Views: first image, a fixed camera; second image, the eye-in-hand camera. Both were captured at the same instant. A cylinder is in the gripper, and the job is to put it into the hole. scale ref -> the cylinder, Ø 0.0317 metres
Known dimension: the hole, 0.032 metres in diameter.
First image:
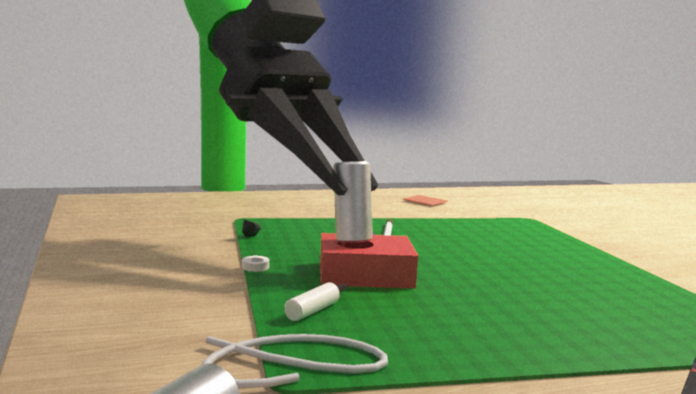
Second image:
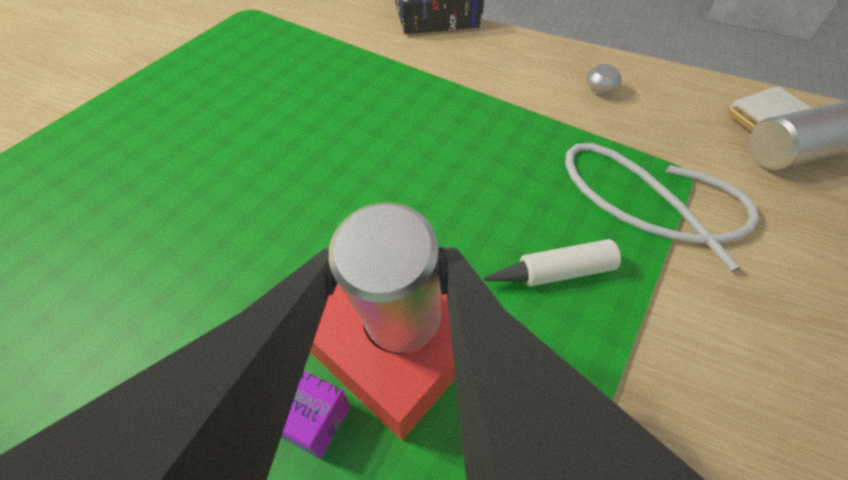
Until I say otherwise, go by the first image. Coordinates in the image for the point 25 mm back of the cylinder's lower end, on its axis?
(353, 211)
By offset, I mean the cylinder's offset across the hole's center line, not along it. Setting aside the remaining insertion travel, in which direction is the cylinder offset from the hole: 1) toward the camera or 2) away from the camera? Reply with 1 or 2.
1
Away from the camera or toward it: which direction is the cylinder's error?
Toward the camera.
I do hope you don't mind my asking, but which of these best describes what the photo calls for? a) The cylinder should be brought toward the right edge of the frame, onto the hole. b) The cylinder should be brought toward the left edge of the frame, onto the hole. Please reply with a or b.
a
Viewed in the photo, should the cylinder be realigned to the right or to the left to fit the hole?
Right
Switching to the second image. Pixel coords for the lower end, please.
(402, 315)
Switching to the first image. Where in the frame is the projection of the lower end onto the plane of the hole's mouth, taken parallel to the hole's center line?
(354, 243)
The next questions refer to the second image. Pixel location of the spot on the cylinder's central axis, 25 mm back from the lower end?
(397, 295)
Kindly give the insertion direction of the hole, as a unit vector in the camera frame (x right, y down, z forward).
[0.00, 0.59, 0.81]
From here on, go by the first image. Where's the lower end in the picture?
(354, 240)
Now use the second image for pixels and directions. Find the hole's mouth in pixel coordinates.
(400, 318)
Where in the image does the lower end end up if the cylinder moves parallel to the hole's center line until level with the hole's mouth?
(403, 318)
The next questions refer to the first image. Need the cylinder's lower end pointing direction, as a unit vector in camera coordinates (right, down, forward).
[0.04, 1.00, 0.04]
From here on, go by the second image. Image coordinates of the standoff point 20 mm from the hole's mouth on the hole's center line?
(398, 294)
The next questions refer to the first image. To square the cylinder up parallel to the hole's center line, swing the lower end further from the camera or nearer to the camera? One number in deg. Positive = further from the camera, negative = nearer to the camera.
9
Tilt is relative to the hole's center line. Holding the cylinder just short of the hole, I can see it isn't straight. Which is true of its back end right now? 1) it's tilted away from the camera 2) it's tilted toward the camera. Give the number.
1
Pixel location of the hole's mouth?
(355, 243)
